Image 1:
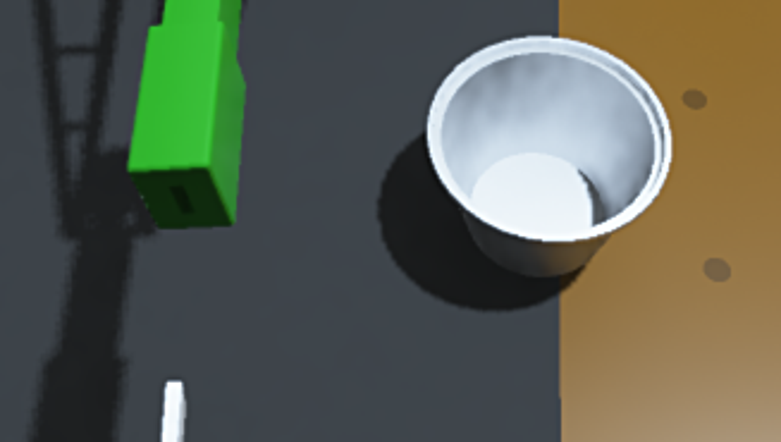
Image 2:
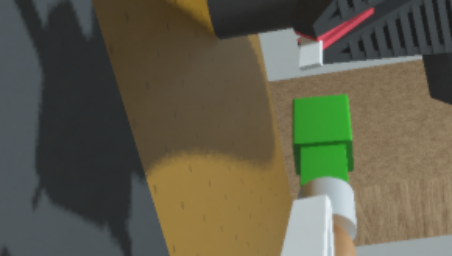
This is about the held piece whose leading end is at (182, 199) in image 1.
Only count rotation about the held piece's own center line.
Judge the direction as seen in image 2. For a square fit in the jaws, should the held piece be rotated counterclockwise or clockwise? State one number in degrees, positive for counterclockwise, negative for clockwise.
10
